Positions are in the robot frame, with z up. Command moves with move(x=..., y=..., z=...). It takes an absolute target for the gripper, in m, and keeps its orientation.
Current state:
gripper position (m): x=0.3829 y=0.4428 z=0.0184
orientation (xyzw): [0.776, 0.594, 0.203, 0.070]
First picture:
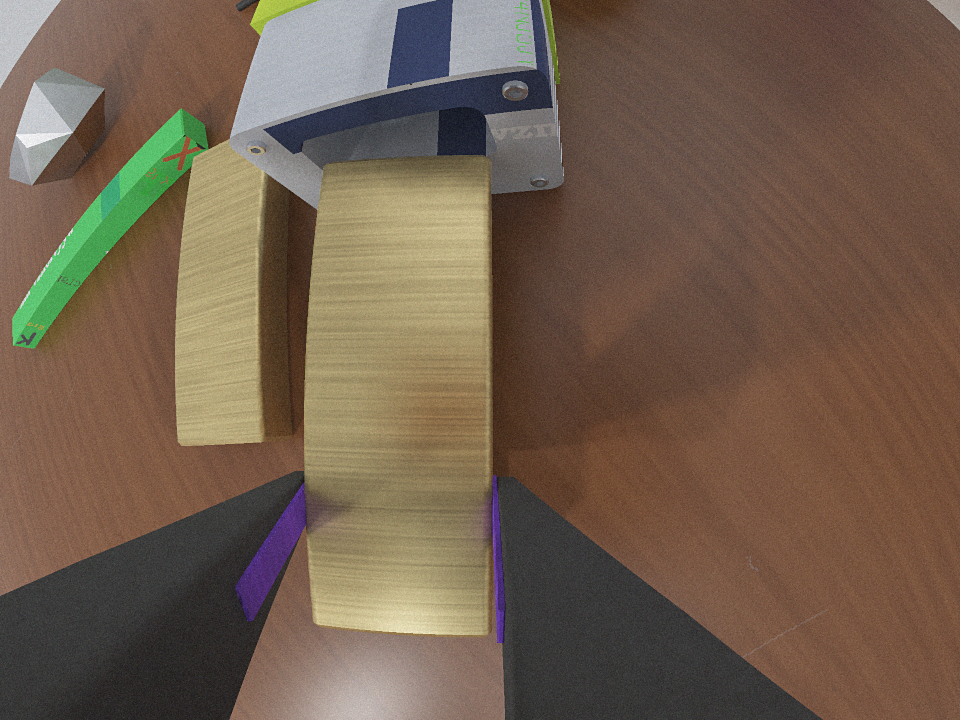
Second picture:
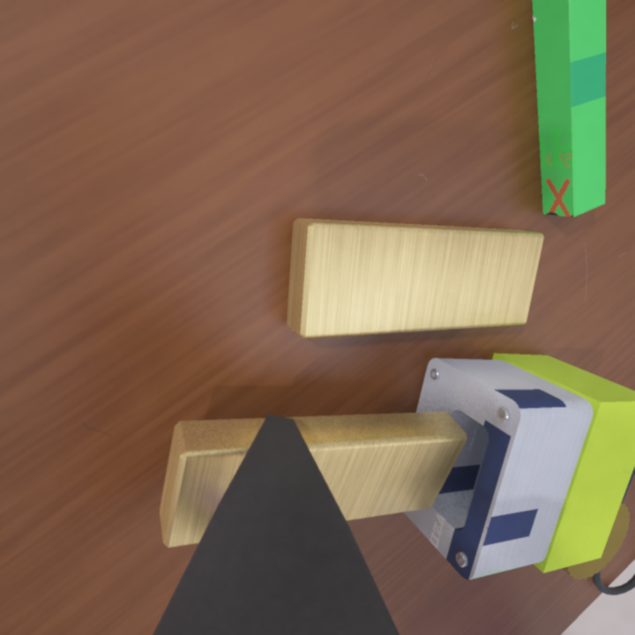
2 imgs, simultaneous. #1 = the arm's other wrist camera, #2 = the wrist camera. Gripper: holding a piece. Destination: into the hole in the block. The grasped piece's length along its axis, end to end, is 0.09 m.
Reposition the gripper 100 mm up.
move(x=0.3829, y=0.4428, z=0.1184)
